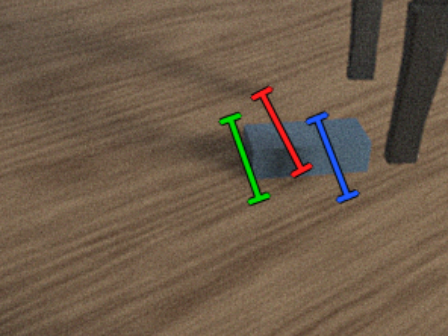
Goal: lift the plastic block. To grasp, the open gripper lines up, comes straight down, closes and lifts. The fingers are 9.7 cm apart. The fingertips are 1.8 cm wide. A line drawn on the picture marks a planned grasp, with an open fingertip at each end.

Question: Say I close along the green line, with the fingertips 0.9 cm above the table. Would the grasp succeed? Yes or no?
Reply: Yes
